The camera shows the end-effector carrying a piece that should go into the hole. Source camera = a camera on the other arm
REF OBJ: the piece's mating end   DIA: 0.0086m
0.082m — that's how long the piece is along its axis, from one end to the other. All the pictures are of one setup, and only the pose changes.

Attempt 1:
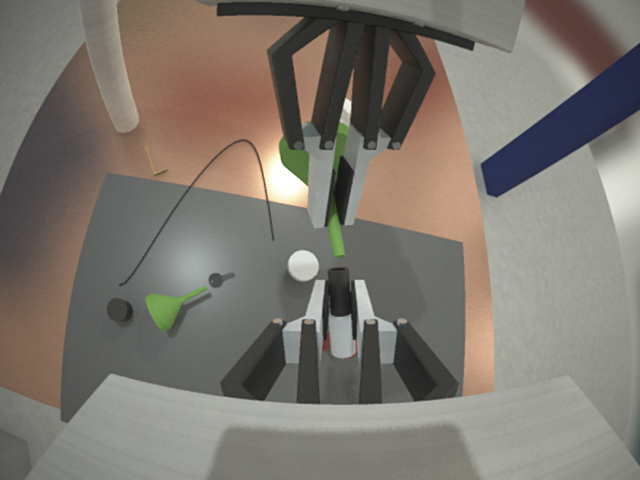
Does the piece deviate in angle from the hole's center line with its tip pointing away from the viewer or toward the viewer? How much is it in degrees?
toward, 22°

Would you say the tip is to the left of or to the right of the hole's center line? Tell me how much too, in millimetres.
right, 1.5 mm

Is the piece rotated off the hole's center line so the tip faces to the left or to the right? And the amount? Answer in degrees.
right, 8°
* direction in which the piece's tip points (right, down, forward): [0.19, 0.95, -0.26]

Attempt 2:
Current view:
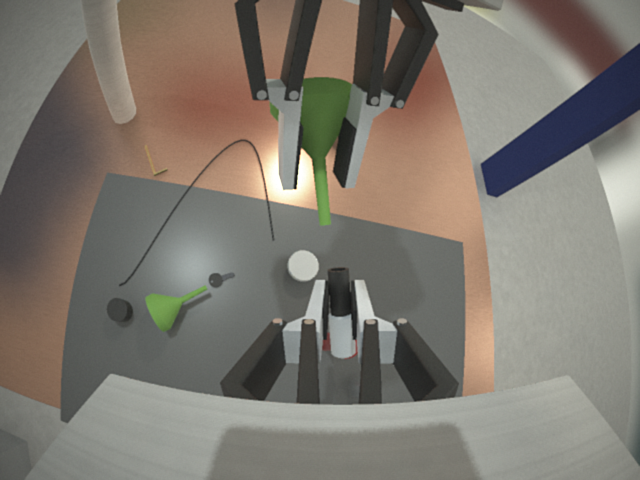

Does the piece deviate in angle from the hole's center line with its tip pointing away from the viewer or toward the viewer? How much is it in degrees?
away, 1°

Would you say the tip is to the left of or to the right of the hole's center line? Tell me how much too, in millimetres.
left, 5.9 mm

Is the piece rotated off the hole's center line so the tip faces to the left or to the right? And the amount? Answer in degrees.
right, 2°
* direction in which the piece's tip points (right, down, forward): [0.10, 0.98, 0.14]

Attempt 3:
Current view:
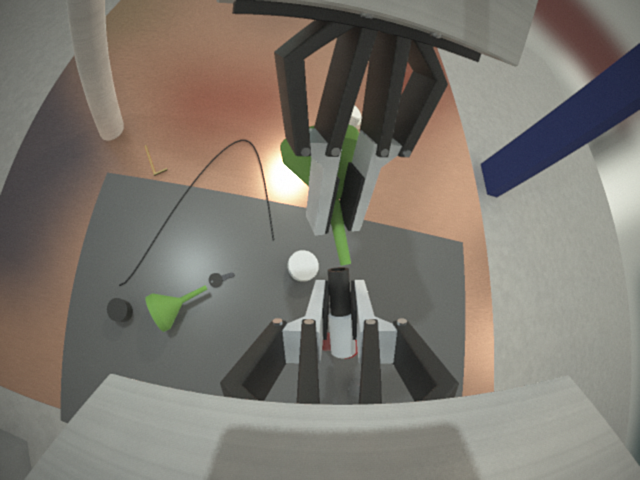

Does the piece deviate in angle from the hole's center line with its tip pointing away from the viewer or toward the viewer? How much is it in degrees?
toward, 10°

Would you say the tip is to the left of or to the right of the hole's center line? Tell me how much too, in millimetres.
right, 5.0 mm

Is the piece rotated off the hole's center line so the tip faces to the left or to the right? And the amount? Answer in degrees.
right, 8°
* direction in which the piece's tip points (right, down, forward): [0.20, 0.98, -0.04]

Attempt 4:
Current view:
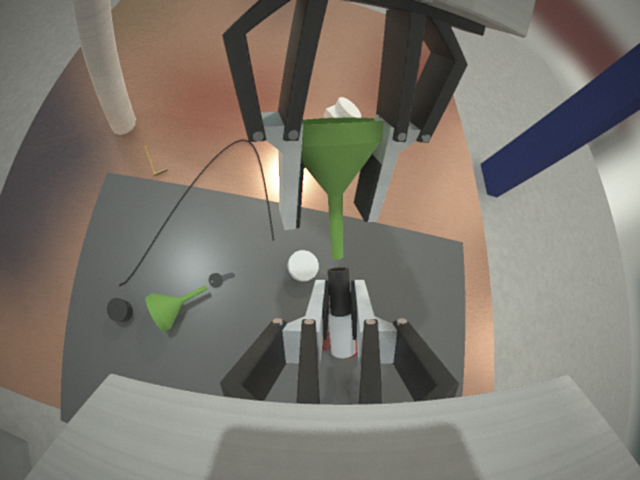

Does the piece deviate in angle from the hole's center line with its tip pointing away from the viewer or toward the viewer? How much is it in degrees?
away, 19°

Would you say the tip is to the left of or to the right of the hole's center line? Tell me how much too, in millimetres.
0.0 mm

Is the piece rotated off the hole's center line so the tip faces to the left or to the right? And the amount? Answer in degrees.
left, 2°
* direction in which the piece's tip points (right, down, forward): [0.04, 0.89, 0.45]

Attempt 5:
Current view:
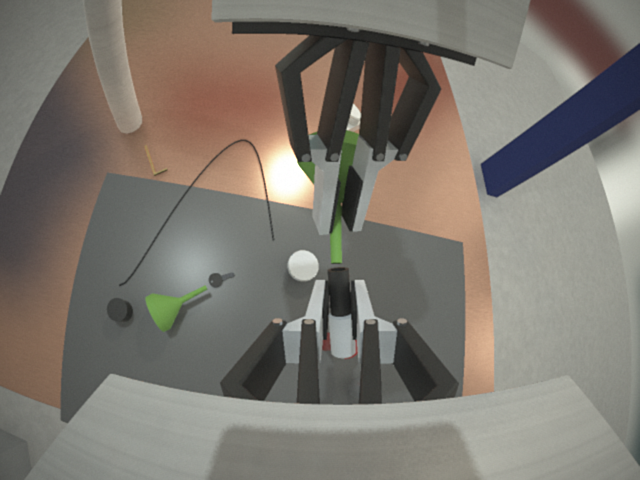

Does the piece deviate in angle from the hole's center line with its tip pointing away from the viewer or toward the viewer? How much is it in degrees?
toward, 20°

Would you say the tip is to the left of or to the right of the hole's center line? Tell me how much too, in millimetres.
left, 0.9 mm

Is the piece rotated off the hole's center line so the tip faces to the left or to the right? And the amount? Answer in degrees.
left, 3°
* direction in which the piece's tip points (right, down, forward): [0.02, 0.97, -0.22]

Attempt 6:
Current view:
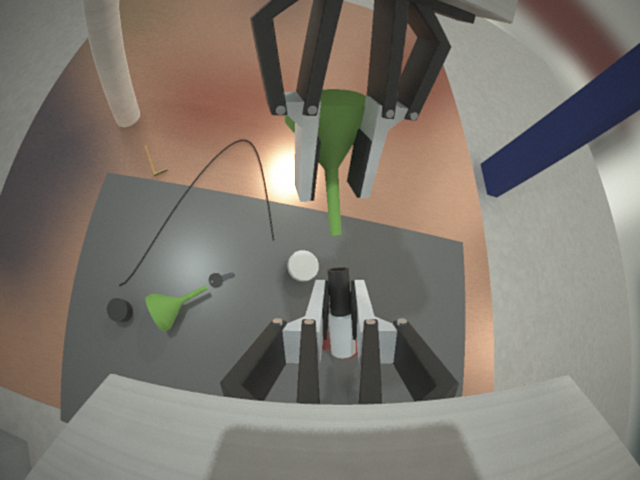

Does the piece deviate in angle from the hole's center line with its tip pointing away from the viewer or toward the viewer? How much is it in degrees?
0°

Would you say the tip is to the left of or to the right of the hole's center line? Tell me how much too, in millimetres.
0.0 mm

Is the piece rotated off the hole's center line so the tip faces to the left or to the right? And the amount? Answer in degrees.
0°
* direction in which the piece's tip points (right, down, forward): [0.07, 0.99, 0.13]

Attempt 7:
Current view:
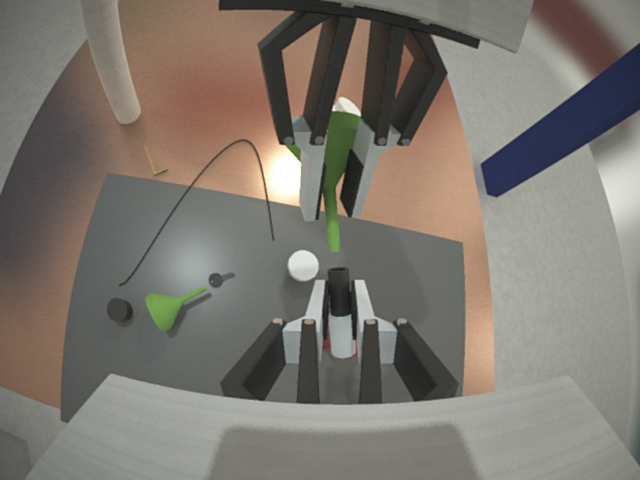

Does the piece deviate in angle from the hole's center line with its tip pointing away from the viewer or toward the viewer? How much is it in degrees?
toward, 4°

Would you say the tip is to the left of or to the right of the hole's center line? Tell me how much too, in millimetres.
left, 1.2 mm

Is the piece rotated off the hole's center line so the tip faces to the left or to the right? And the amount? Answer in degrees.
right, 1°
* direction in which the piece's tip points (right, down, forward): [0.09, 0.99, 0.07]

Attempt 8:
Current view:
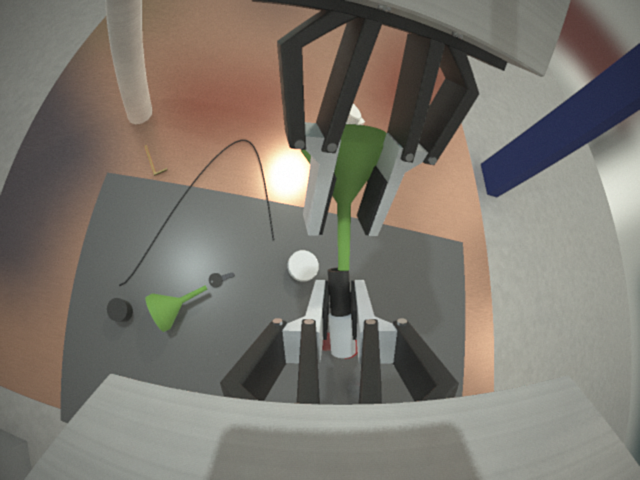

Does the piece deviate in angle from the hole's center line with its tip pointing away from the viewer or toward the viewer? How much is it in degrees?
toward, 1°

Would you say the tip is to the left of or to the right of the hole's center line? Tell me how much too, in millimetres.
right, 3.4 mm

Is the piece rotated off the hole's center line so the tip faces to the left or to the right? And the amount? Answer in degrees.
left, 4°
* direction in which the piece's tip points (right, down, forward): [0.00, 0.99, 0.11]
